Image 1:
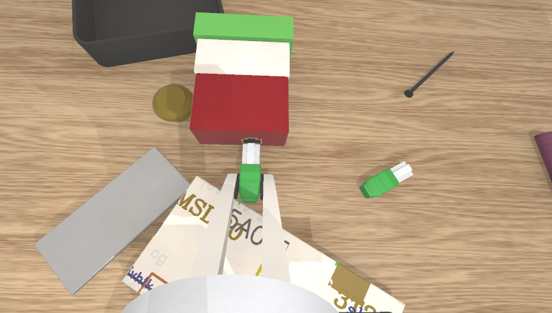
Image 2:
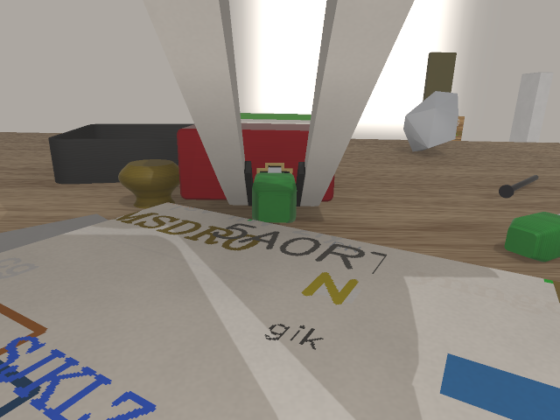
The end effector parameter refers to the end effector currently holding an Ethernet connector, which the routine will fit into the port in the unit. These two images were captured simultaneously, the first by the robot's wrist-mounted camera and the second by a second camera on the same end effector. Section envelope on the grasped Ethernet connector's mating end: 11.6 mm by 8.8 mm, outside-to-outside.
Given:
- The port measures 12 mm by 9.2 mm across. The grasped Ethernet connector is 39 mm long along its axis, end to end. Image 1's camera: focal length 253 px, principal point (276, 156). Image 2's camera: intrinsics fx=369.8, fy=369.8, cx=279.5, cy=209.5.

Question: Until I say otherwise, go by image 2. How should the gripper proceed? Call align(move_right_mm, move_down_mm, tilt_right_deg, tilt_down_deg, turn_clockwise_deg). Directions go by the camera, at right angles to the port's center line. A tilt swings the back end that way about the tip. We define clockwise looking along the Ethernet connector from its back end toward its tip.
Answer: align(0.0, 0.1, 0, 0, 0)
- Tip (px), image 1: (251, 145)
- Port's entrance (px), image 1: (251, 141)
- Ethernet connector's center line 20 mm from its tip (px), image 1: (250, 173)
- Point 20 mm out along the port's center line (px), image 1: (250, 169)
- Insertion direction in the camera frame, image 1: [0.01, -0.96, 0.29]
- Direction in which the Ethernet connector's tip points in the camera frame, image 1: [0.01, -0.96, 0.29]
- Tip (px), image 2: (274, 180)
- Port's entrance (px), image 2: (274, 179)
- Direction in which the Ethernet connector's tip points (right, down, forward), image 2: [-0.01, -0.29, 0.96]
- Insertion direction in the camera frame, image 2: [-0.01, -0.29, 0.96]
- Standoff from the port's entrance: 3.0 mm
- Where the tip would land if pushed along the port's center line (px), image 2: (274, 179)
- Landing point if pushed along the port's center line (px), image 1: (251, 141)
